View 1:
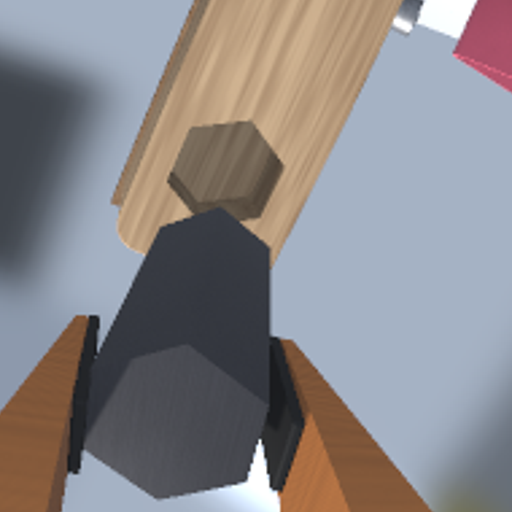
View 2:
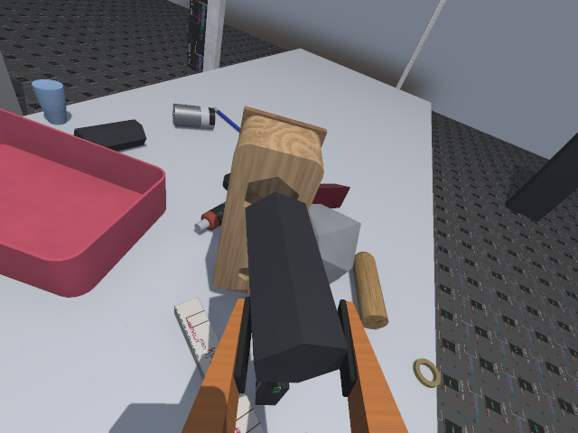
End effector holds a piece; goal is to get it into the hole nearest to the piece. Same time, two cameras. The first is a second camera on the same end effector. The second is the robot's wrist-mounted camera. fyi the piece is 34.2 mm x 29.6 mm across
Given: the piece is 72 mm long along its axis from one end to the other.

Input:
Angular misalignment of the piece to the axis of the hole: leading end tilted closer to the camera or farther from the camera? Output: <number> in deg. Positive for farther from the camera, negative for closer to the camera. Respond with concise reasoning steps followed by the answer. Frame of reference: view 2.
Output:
Leading end at (275, 218)
50 mm back along its center line: (290, 306)
If it were straight, that would be at (268, 305)
The difference has a component of 0.9 px farther from the camera
At about 1.44 px/mm, that's 0.9 / 1.44 = 0.6 mm
Its back end leans asin(0.6 / 50) = 1° that way, so its leading end points closer to the camera
Answer: -1

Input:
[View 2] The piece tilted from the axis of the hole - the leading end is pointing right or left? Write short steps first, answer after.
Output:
Leading end at (275, 218)
50 mm back along its center line: (290, 306)
If it were straight, that would be at (268, 305)
The difference has a component of 22.0 px right
At about 2.62 px/mm, that's 22.0 / 2.62 = 8.4 mm
Its back end leans asin(8.4 / 50) = 10° that way, so its leading end points left
Answer: Left

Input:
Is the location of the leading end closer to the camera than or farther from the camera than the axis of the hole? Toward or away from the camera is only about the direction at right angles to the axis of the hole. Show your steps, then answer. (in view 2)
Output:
View 2: leading end at (275, 218), hole at (270, 200)
View 1: leading end at (209, 266), hole at (226, 174)
Let g be the gap along the axis, d the offset away from view 2's camera, and s the offset to the right in view 2
s ≈ 3.8 mm
In view 2 it looks 8.7 mm out along the axis: 0.61 g + 0.79 d - 0.01 s = 8.7
In view 1 it looks 22.0 mm out along the axis: 0.31 g - 0.8 d - 0.51 s = 22.0
Solving: g = 35.3 mm, d = -16.2 mm
Answer: Closer

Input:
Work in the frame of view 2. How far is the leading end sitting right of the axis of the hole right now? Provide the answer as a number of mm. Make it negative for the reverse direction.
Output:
3.8

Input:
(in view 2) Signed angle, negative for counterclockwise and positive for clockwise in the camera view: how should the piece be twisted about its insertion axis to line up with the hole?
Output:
14°

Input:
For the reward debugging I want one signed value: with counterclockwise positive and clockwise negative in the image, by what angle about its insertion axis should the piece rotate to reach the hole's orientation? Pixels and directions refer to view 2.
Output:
-14°
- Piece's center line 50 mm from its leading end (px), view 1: (187, 363)
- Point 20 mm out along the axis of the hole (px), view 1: (233, 195)
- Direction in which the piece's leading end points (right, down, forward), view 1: [0.16, -0.35, 0.92]
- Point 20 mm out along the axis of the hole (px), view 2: (268, 221)
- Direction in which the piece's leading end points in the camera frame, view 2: [-0.14, -0.69, 0.71]
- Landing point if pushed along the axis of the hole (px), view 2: (279, 179)
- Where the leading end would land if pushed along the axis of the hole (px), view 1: (201, 218)

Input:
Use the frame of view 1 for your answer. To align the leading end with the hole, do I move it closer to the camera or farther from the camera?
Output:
Closer

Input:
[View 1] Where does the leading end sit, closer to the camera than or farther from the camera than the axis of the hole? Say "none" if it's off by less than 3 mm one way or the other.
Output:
Farther

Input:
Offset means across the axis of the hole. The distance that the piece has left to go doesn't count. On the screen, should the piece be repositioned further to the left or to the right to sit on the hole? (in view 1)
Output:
It should be repositioned further to the right.

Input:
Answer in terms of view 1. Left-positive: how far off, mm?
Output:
10.8 mm
